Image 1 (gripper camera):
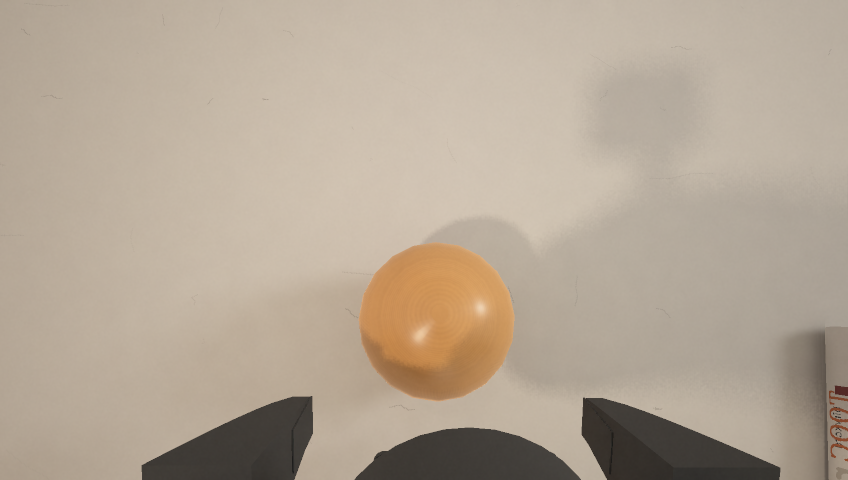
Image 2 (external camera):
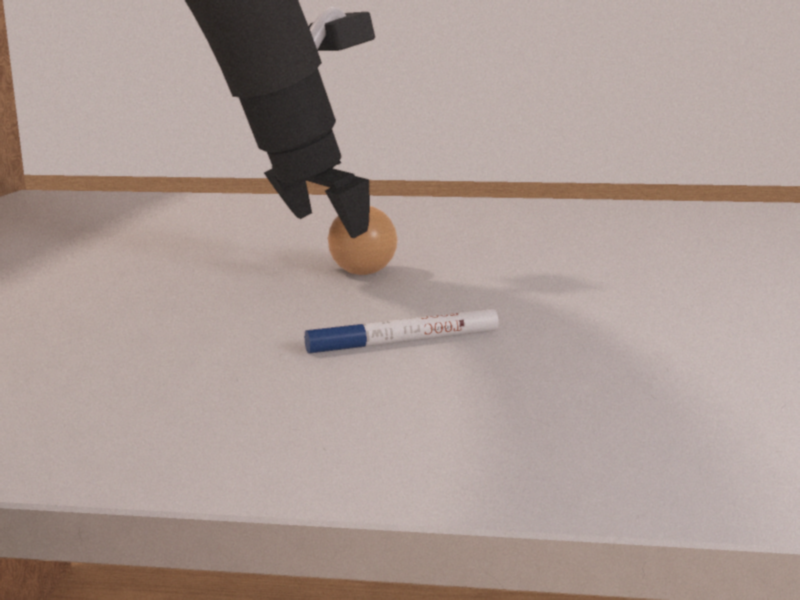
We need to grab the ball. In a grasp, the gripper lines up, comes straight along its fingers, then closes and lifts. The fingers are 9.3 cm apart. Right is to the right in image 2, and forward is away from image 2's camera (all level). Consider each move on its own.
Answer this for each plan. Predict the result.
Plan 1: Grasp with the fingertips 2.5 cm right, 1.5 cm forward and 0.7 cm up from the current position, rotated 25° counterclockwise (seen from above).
It slips out of the fingers as they lift.
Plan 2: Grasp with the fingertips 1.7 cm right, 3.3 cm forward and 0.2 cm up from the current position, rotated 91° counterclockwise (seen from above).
It slips out of the fingers as they lift.
